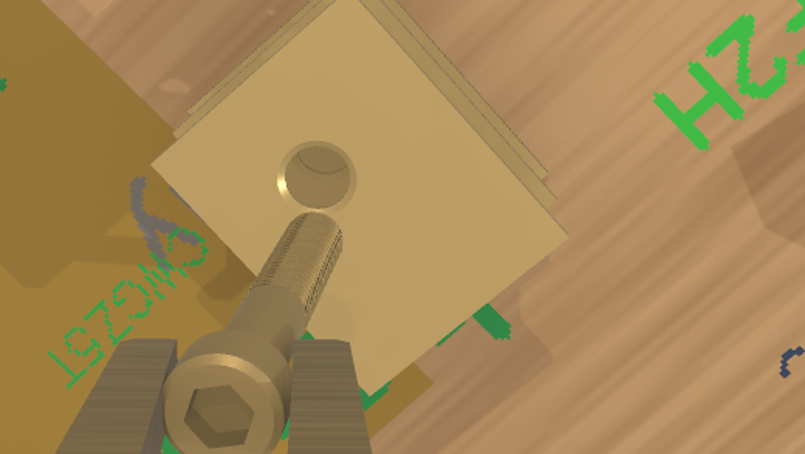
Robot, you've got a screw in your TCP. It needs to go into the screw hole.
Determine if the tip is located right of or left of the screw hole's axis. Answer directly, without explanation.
Right
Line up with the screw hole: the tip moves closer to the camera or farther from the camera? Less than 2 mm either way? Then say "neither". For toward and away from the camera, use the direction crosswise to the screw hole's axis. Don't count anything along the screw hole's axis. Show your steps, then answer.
Tip at (314, 238), screw hole at (317, 179)
Gap along the axis ≈ 18.2 mm
Pushed straight in, it lands at (323, 198)
Its miss has a component of 17.5 px farther from the camera
Scale that way ≈ 6.57 px/mm
Offset = 17.5 / 6.57 = 2.7 mm
So: Closer
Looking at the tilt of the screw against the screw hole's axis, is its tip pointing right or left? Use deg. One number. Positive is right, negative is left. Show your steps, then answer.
Tip at (314, 238)
50 mm back along its center line: (230, 396)
If it were straight, that would be at (278, 401)
The difference has a component of 47.8 px left
At about 10.12 px/mm, that's 47.8 / 10.12 = 4.7 mm
Its tail end leans asin(4.7 / 50) = 5° that way, so its tip points right
So: 5
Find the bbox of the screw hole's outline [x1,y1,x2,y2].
[284, 147, 349, 210]
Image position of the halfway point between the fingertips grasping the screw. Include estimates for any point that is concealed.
(236, 353)
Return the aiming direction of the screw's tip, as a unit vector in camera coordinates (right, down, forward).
[0.15, -0.25, 0.96]
